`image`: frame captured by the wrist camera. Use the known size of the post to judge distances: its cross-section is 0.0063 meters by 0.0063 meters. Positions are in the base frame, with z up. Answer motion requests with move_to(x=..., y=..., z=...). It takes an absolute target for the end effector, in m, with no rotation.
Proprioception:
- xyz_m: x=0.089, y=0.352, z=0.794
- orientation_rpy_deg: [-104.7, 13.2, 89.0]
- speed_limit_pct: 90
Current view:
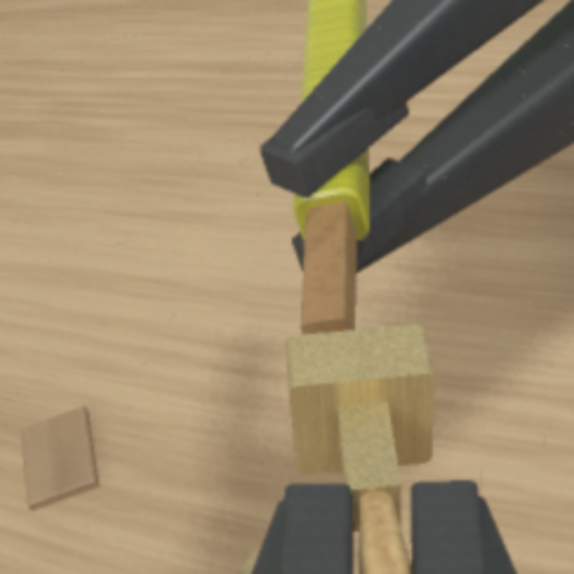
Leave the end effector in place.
move_to(x=0.089, y=0.352, z=0.794)
